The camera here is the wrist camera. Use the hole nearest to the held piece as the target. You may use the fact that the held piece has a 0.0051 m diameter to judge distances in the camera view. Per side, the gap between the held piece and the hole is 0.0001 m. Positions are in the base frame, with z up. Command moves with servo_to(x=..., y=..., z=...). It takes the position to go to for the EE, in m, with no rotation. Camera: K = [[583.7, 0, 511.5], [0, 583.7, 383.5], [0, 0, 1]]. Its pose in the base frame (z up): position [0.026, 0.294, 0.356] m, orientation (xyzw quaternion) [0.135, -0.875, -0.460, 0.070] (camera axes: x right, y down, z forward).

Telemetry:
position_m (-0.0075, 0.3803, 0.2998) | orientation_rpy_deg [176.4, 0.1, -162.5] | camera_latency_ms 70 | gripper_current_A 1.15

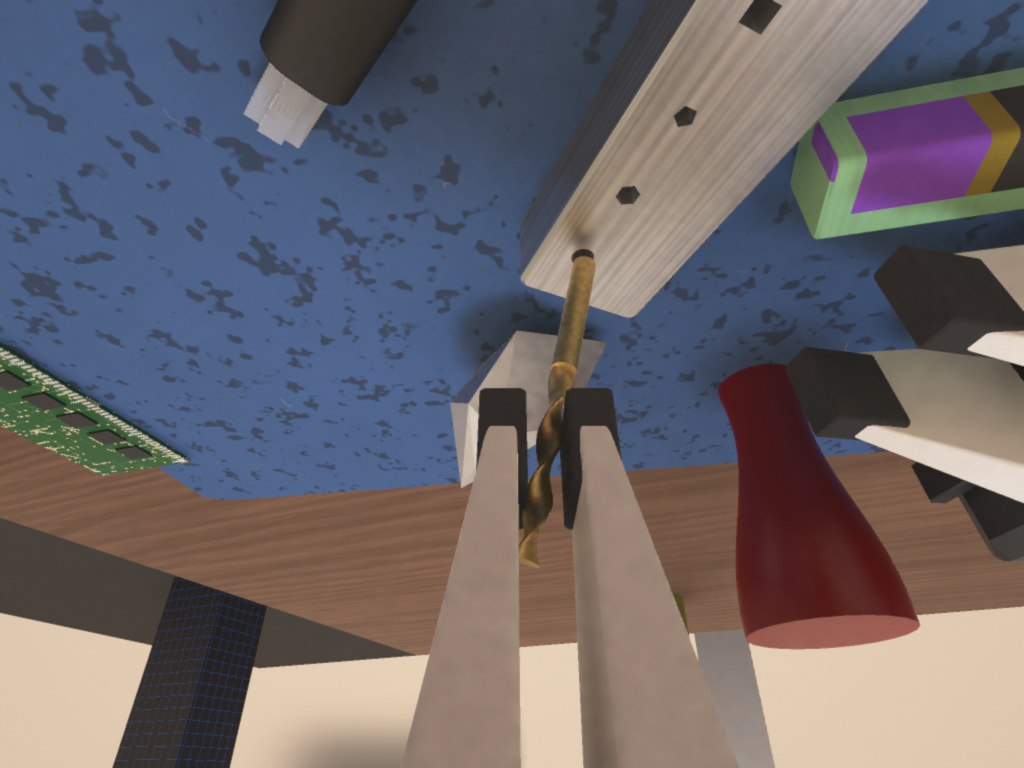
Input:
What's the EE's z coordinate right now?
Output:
0.2998
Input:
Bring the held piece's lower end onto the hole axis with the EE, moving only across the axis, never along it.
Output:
servo_to(x=-0.0080, y=0.3820, z=0.2998)
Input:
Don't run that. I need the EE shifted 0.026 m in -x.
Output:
servo_to(x=-0.0335, y=0.3803, z=0.2998)
